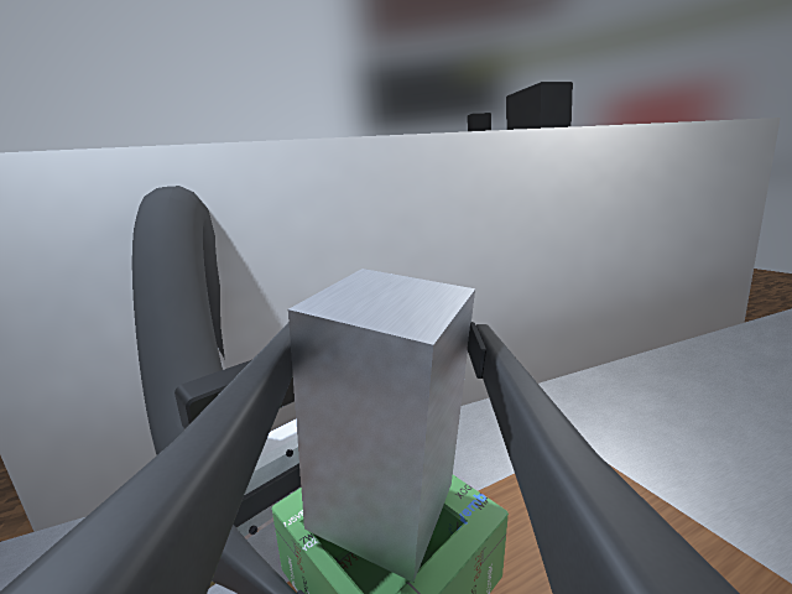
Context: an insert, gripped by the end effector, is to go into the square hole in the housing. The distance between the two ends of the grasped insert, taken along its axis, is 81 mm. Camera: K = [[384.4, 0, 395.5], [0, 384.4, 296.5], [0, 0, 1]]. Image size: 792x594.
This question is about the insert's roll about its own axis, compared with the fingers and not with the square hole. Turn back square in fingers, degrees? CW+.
-24°
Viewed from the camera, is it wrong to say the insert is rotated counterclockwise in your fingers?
Yes
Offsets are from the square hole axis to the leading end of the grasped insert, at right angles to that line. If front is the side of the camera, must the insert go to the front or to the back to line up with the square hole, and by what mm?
To the front, 2.9 mm.
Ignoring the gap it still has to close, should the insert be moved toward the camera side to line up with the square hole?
Yes
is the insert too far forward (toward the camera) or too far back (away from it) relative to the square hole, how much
too far back, 2.9 mm
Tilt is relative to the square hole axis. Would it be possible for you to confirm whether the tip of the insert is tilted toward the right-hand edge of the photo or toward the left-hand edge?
It is tilted toward the left-hand edge.
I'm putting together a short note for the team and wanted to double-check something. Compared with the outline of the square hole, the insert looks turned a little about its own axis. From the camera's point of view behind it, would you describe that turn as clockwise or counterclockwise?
Counterclockwise
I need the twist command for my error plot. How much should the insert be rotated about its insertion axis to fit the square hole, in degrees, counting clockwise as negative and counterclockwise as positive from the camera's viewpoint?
-22°
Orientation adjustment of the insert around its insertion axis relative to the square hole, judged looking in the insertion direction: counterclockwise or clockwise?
clockwise
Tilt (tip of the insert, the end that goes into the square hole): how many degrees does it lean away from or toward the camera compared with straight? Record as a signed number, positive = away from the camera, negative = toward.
4°
